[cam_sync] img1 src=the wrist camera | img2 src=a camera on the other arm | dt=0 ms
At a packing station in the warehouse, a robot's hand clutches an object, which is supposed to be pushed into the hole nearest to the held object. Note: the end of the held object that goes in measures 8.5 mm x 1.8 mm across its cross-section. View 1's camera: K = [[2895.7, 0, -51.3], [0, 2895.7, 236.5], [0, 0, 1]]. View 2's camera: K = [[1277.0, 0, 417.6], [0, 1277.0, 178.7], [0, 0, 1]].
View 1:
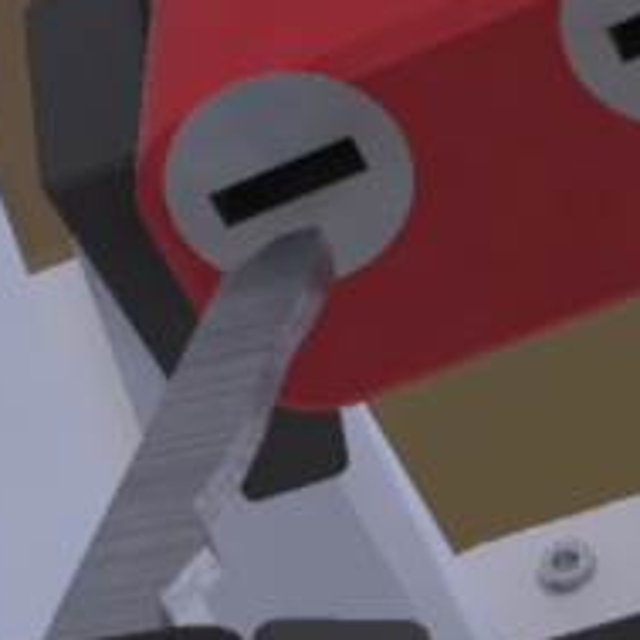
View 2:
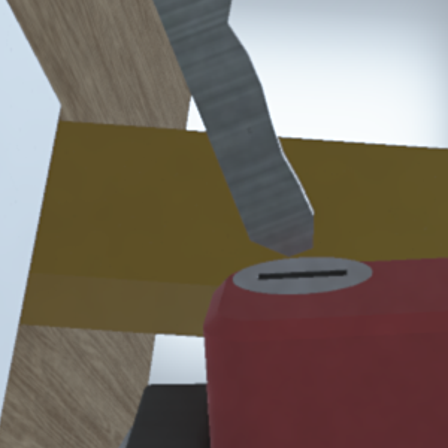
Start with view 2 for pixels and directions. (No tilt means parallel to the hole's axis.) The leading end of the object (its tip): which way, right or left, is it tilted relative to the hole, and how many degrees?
Right, 18.3°
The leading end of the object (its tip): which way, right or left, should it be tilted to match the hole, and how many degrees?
Left, 18.3°
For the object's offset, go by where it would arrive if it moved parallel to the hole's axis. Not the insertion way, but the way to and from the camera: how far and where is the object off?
2.4 mm too close to the camera
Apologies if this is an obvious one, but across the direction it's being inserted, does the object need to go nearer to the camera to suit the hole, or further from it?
further
